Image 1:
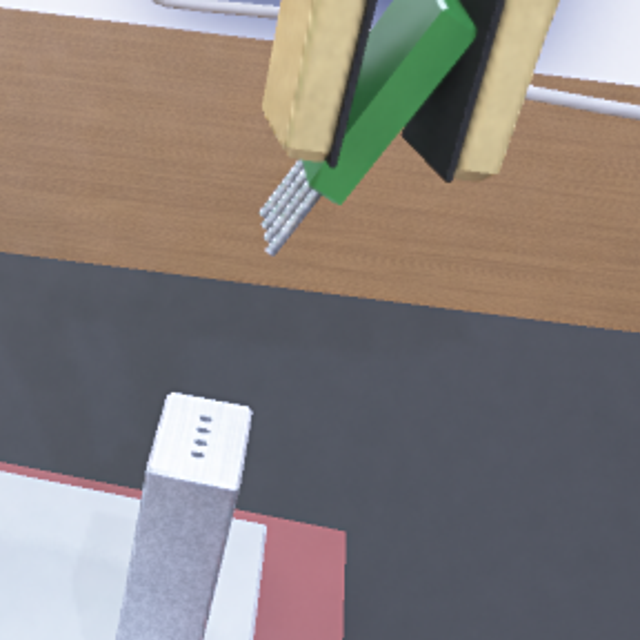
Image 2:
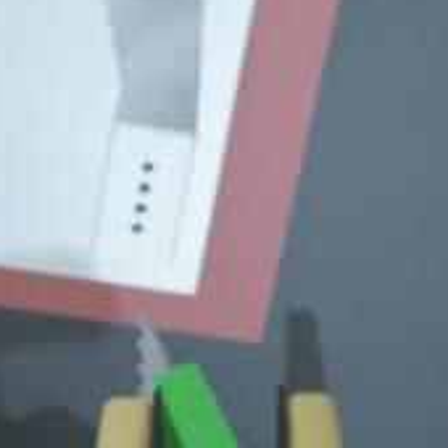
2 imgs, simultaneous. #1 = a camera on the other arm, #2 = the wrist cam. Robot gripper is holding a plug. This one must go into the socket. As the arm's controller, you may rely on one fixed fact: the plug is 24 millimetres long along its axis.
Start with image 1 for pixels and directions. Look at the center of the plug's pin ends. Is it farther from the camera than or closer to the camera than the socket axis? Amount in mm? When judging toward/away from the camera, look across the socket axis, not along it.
farther, 0.5 mm
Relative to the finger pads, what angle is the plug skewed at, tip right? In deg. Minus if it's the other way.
-23.9
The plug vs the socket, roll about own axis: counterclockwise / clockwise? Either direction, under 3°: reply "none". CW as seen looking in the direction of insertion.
counterclockwise
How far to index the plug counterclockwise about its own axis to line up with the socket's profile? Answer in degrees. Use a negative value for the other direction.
-10.4
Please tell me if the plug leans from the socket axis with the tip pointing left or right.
left
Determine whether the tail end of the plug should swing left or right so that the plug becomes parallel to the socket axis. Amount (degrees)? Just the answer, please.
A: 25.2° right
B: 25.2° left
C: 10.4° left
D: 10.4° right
B
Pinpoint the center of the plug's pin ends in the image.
(266, 233)
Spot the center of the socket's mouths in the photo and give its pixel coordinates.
(202, 435)
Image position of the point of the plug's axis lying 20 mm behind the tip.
(417, 37)
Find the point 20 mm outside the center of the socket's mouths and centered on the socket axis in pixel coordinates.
(242, 247)
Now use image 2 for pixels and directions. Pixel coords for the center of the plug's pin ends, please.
(143, 354)
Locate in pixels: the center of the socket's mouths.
(142, 198)
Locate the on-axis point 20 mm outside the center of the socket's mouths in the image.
(122, 342)
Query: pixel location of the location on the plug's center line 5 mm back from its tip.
(164, 400)
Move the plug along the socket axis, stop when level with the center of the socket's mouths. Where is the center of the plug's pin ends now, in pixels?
(161, 197)
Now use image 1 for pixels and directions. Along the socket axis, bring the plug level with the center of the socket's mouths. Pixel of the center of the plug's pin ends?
(221, 437)
